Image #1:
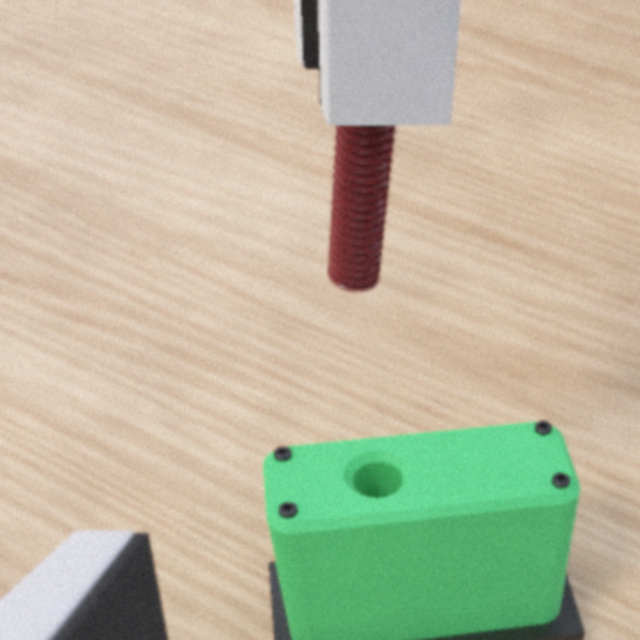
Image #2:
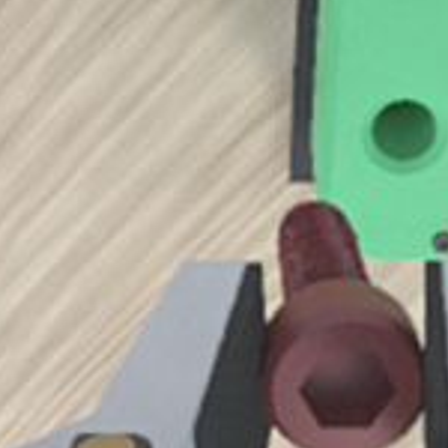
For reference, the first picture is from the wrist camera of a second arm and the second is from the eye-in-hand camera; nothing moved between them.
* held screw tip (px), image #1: (353, 277)
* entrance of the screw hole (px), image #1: (377, 474)
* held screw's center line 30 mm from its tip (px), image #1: (364, 143)
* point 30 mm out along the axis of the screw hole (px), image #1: (370, 375)
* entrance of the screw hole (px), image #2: (405, 134)
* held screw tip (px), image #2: (314, 235)
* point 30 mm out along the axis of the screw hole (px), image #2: (424, 199)
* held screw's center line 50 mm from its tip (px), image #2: (344, 377)
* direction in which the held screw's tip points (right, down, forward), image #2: [-0.14, -0.44, 0.88]
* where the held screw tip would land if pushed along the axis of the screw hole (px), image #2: (308, 135)
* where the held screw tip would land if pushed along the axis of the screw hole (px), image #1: (364, 425)
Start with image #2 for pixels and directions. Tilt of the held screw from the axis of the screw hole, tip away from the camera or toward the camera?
away
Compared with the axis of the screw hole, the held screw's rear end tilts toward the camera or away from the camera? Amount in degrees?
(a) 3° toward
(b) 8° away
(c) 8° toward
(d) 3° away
c
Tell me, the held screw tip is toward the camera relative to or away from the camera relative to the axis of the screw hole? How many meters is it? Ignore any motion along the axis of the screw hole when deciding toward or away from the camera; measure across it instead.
toward, 0.0032 m
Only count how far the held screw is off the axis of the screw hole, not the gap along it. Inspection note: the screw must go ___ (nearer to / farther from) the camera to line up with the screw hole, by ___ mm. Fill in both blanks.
Farther from, 3.2 mm
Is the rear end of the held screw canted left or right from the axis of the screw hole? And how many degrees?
right, 3°
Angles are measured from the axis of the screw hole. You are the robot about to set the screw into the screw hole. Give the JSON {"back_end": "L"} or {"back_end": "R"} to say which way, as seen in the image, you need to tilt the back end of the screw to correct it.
{"back_end": "L"}
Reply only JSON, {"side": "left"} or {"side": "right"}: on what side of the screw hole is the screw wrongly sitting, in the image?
{"side": "left"}
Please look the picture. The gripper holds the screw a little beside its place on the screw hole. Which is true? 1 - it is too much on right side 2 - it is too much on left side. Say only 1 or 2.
2
